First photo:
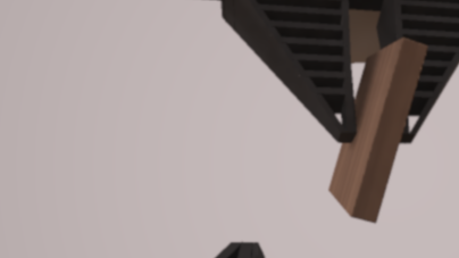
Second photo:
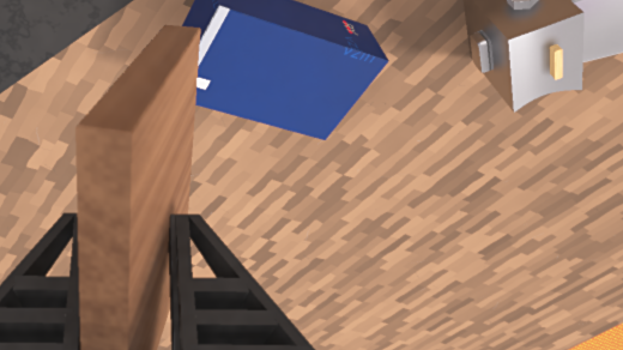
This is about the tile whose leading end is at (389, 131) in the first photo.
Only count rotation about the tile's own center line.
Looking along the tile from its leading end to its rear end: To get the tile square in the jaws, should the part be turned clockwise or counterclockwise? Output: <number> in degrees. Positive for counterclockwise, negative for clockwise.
15
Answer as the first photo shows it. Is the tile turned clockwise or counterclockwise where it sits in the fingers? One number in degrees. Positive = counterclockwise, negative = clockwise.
-15
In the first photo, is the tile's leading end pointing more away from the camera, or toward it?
Toward
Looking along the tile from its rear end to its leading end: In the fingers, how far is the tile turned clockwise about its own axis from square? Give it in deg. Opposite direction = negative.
-15
